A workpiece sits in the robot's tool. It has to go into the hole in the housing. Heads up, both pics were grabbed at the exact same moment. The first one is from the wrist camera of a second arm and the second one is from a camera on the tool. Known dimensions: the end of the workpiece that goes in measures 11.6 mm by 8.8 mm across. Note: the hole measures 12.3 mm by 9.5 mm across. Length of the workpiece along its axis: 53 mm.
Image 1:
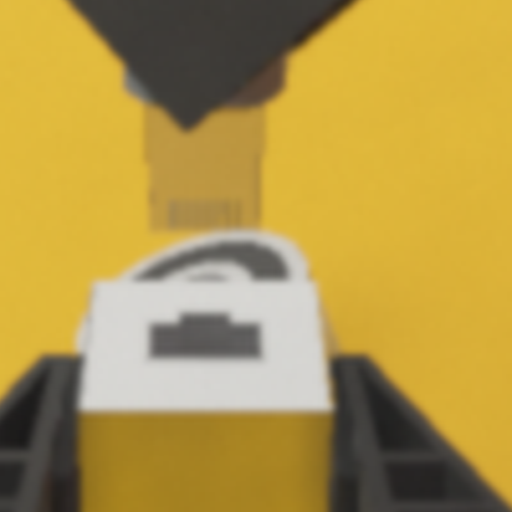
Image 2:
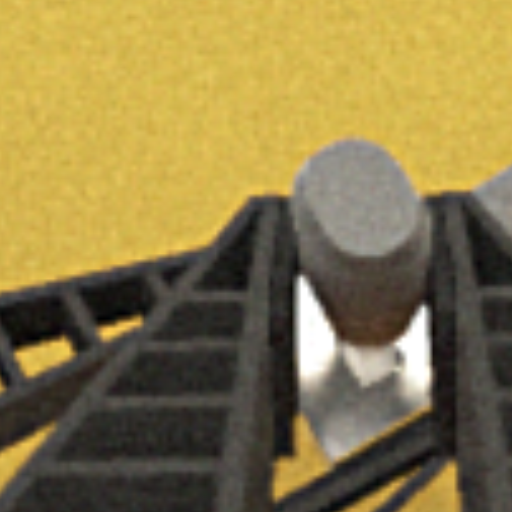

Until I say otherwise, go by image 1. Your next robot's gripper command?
It's lined up and straight, so push it straight in.

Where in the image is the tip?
(204, 218)

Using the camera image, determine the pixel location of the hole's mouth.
(205, 339)

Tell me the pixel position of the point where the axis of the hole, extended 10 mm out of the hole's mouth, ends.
(205, 260)

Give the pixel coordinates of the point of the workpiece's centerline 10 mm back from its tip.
(204, 132)

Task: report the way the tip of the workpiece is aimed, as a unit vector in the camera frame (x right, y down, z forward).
[0.00, 0.86, 0.52]

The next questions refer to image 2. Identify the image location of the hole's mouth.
(363, 338)

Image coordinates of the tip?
(363, 313)

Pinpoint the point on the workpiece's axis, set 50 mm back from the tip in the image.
(360, 206)

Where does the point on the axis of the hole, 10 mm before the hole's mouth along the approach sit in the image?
(363, 322)

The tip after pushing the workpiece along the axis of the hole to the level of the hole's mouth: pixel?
(363, 337)

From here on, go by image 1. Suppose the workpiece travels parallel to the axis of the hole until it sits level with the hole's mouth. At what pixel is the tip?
(203, 339)
